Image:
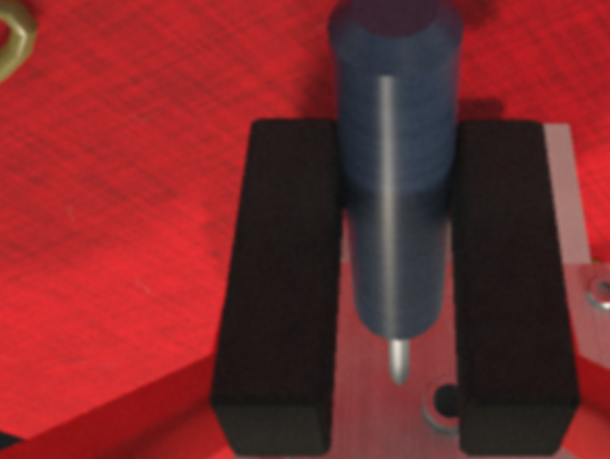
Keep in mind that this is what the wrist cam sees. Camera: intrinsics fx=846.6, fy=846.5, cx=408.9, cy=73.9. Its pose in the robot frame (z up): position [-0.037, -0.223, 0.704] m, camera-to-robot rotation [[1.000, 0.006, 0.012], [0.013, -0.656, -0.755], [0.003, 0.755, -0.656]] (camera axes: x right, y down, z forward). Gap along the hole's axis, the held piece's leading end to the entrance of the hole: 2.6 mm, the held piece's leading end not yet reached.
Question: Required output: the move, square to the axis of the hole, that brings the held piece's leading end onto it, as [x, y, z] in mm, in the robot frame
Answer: [7.3, 0.0, 1.3]

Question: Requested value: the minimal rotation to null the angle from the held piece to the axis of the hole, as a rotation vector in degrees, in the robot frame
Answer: [0, 0, 0]

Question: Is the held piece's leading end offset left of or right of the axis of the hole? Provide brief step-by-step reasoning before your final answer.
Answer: Leading end at [399, 384], hole at [450, 400]
Gap along the axis ≈ 2.6 mm
Pushed straight in, it lands at [399, 391]
Its miss has a component of 51.2 px left
Scale that way ≈ 6.97 px/mm
Offset = 51.2 / 6.97 = 7.3 mm
=> left

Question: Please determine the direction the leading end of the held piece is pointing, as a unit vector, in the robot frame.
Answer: [0.01, -1.00, 0.00]

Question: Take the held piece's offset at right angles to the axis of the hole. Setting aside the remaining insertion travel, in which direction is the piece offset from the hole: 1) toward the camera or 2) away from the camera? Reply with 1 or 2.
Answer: 2

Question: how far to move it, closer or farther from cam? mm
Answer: closer, 0.7 mm

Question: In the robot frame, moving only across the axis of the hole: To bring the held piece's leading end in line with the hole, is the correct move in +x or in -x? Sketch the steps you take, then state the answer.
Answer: Move right ≈ 7.3 mm, along [1.00, 0.00, 0.09]
Move away from the camera ≈ -0.7 mm, along [0.09, 0.00, -1.00]
x: 7.3 × 1.0 + -0.7 × 0.09 = 7.2 mm
=> +x

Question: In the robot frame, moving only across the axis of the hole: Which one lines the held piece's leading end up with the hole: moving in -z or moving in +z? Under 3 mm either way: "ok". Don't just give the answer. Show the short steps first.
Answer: Move right ≈ 7.3 mm, along [1.00, 0.00, 0.09]
Move away from the camera ≈ -0.7 mm, along [0.09, 0.00, -1.00]
z: 7.3 × 0.09 + -0.7 × -1.0 = 1.4 mm
=> ok

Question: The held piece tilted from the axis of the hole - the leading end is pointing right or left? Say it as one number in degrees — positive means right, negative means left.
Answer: 0
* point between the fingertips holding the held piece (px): [397, 155]
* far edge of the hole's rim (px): [451, 383]
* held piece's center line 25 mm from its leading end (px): [398, 305]
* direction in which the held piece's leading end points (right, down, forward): [0.00, 0.66, 0.75]
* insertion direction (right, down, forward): [-0.01, 0.66, 0.75]
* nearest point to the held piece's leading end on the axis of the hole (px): [451, 393]
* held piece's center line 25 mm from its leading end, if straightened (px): [400, 305]
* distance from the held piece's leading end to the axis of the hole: 7.4 mm
